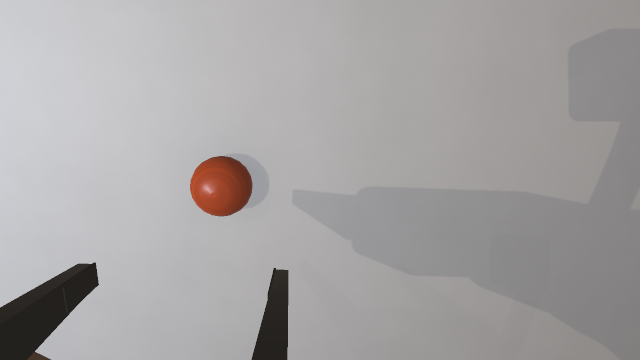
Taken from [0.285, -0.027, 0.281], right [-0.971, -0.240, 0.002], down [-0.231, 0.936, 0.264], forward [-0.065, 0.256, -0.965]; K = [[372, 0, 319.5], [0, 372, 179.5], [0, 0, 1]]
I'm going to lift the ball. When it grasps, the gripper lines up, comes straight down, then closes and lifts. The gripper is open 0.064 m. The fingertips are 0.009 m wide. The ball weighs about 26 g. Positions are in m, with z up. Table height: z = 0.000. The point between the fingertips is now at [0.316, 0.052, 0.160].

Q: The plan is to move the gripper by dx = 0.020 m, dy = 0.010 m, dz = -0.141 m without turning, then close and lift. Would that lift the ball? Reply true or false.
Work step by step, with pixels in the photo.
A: Open fingertips: [179, 182] and [266, 185]
Their height above the table: 0.019 m
Way in: clear.
The fingers overlap it by 0.025 m from their tips.
Width at the pads: 0.043 m
Once gripped, the pads press on it head-on.
Weight: about 26 g
Center of mass: [221, 186], 0.001 m horizontally from the middle of where it's gripped
The pads can hold that.
Answer: true

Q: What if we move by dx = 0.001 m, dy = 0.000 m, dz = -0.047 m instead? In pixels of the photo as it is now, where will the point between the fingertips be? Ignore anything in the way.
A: [217, 225]

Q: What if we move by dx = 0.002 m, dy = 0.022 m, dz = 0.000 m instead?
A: [170, 325]

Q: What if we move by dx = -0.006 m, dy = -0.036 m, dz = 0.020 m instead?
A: [199, 207]

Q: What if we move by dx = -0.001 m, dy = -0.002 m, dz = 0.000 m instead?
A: [190, 271]

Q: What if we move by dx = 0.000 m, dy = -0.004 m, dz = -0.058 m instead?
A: [226, 210]

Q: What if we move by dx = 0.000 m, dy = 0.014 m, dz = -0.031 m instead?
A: [205, 268]

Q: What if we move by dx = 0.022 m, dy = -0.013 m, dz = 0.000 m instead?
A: [128, 229]

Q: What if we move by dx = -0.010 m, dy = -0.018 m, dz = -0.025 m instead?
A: [236, 213]
